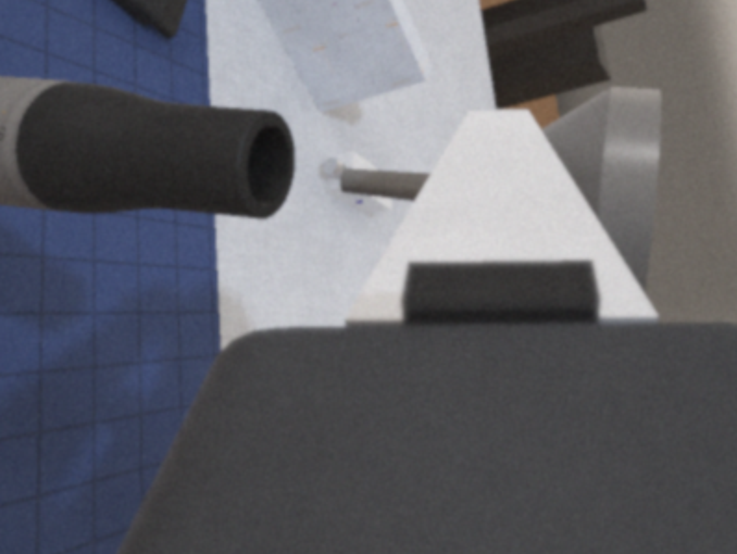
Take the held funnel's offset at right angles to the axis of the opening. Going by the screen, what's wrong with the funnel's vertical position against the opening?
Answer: It's low
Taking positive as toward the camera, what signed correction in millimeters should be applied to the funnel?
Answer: +23.2 mm
